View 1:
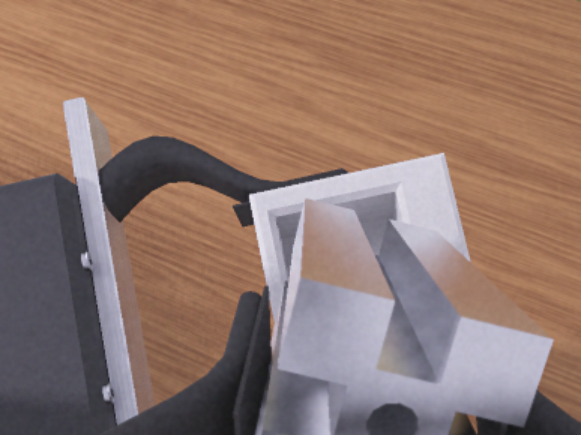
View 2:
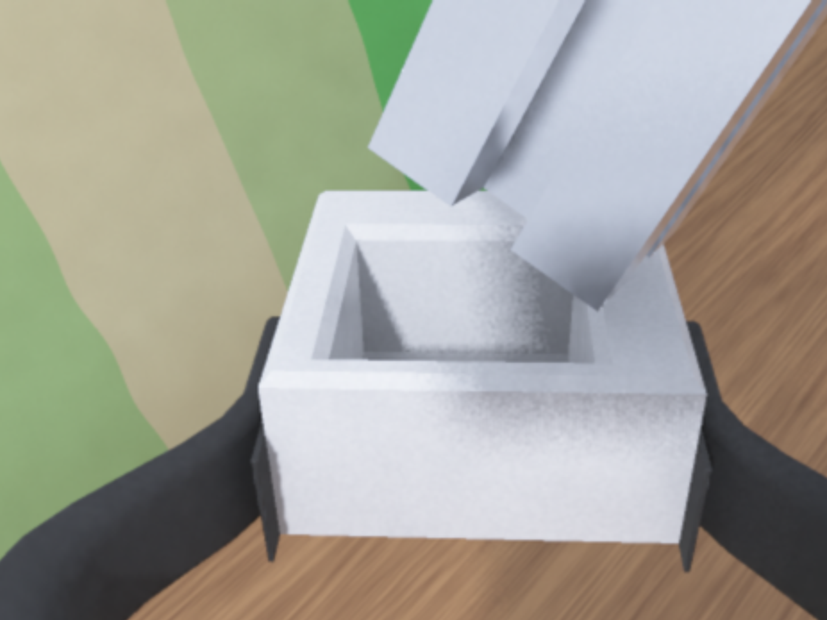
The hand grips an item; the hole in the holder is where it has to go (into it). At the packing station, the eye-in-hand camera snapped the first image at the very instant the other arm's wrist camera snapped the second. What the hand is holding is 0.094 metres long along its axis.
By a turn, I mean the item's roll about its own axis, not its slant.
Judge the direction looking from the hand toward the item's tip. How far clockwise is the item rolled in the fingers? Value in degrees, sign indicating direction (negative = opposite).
12

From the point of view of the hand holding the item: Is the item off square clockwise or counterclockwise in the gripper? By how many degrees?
clockwise, 12°

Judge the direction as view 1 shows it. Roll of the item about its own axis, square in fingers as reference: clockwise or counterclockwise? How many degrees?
clockwise, 12°
